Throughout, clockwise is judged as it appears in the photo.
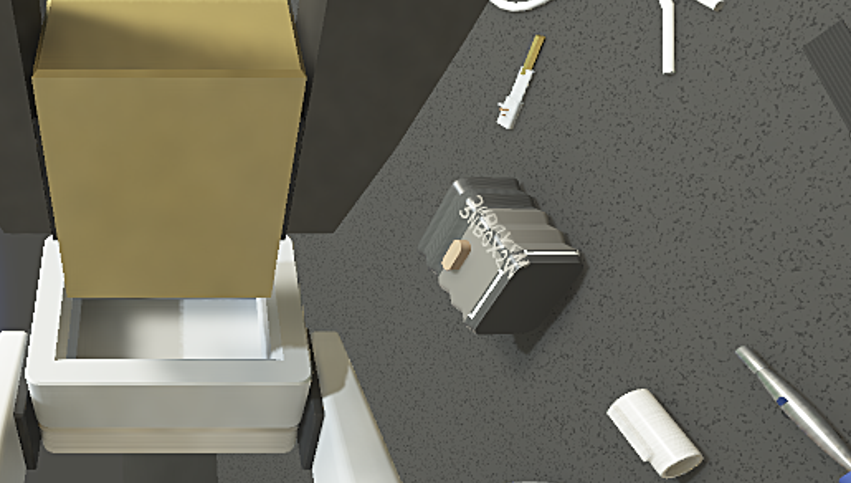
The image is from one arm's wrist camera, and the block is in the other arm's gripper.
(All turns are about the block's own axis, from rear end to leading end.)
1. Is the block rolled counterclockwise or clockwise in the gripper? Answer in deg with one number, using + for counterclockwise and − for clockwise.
0
